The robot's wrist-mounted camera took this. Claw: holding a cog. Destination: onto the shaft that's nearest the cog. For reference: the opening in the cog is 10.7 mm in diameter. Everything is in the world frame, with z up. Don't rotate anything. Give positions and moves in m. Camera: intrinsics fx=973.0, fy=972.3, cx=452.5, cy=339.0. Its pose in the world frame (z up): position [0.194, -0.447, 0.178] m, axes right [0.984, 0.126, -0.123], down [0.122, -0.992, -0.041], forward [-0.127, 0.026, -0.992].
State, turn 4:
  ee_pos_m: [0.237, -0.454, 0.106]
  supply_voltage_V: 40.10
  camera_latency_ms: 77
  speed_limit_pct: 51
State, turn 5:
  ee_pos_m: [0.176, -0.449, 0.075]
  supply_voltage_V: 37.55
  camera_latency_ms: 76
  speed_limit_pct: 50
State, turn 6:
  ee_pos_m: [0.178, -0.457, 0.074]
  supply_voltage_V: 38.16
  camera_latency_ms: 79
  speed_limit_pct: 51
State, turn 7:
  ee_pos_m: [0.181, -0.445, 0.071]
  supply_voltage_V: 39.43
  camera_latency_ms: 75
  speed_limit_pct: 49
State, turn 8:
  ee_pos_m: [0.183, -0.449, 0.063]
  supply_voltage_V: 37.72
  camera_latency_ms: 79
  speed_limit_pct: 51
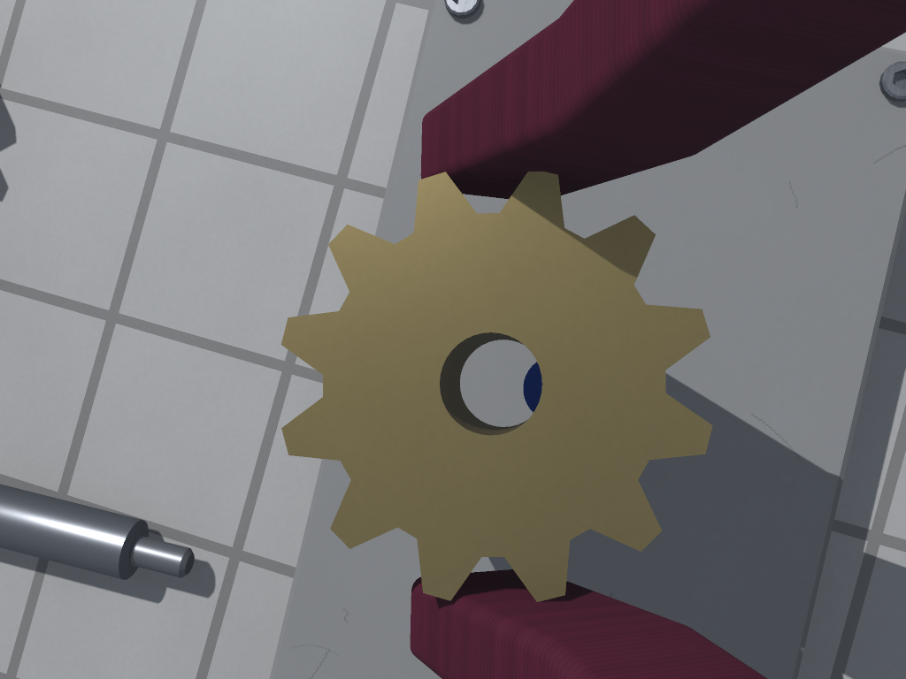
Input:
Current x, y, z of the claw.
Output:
[0.183, -0.449, 0.063]

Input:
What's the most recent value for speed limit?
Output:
51%

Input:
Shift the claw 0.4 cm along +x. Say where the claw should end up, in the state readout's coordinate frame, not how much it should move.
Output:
[0.187, -0.449, 0.063]

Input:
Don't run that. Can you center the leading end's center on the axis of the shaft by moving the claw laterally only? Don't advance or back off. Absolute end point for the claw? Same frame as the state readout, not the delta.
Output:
[0.189, -0.449, 0.063]
